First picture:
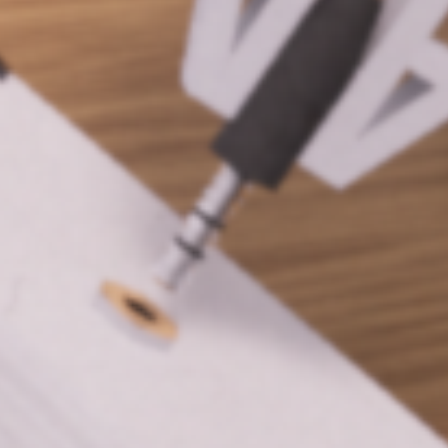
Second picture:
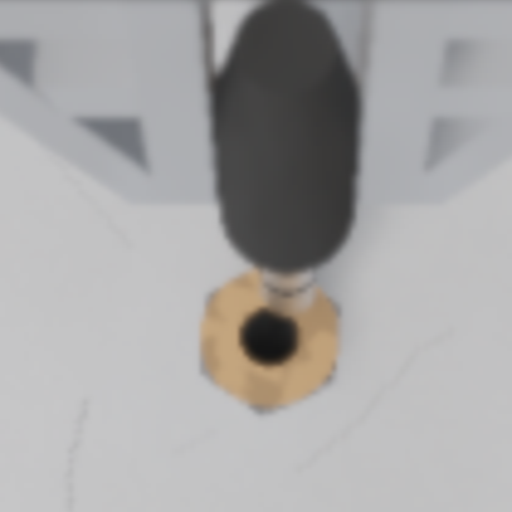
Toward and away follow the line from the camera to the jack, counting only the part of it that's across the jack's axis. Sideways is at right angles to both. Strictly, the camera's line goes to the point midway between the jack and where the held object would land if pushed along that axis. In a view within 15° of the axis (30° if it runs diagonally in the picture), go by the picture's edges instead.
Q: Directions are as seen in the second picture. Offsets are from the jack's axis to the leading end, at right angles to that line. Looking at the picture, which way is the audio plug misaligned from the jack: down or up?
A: Up

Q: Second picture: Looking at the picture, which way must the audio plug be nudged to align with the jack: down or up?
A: Down

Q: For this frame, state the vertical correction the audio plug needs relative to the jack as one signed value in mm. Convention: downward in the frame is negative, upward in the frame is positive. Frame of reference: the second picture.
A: -2.3 mm

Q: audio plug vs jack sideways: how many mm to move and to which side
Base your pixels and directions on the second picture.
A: 1.3 mm, left

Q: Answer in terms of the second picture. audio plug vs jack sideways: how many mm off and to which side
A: 1.3 mm, right

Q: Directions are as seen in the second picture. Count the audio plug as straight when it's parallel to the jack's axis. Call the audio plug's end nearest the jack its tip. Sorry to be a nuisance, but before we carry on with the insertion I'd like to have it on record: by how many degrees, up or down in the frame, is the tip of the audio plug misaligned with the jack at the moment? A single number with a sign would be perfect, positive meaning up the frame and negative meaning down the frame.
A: -7°
